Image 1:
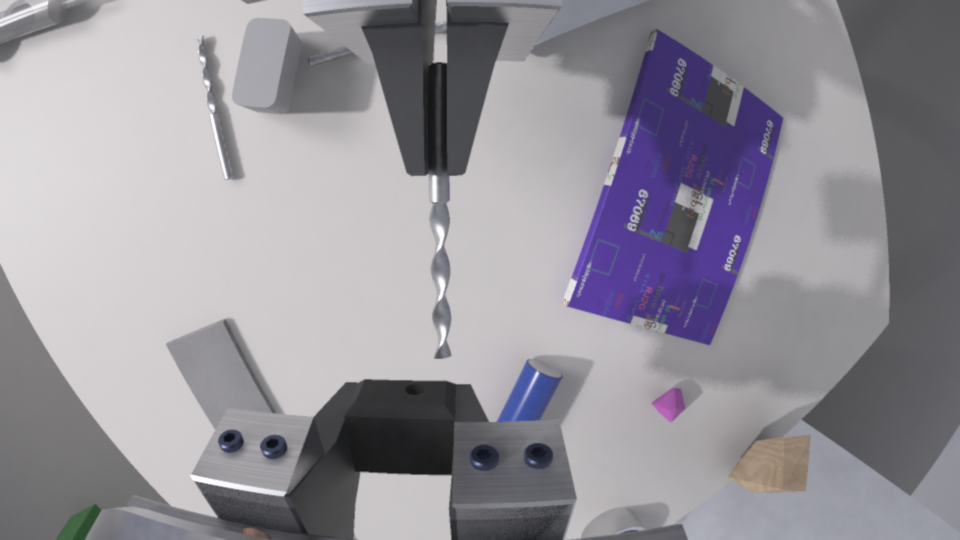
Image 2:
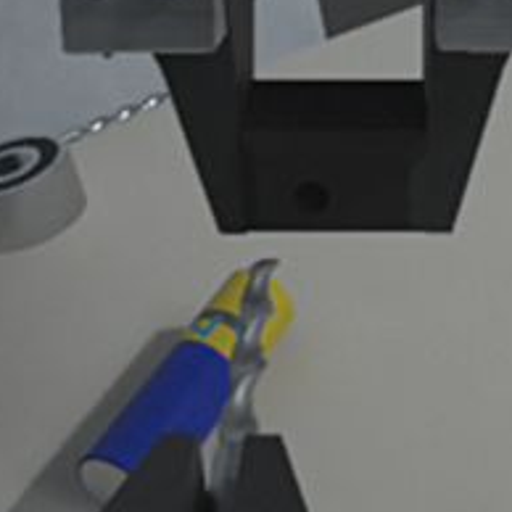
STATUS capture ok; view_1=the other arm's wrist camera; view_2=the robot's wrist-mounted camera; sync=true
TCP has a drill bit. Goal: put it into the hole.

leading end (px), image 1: (442, 356)
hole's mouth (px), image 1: (415, 389)
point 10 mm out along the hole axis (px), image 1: (412, 347)
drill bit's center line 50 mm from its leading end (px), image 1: (438, 123)
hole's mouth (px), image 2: (311, 198)
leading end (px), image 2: (263, 266)
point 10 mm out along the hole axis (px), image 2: (306, 241)
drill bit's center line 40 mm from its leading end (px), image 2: (229, 497)
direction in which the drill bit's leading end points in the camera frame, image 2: [-0.05, -0.45, 0.89]
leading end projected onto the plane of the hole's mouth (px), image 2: (266, 246)
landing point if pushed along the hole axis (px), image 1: (443, 374)
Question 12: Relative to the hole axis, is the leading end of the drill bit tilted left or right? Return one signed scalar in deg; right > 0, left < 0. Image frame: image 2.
0
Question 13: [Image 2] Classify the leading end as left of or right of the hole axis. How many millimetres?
left, 5 mm
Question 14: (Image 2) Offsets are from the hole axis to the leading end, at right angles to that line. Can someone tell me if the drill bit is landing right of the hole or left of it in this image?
It's landing left of it.
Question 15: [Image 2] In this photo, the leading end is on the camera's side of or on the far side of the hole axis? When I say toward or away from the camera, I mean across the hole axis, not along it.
far side
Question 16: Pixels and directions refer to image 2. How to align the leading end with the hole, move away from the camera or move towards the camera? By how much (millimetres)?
towards, 8 mm
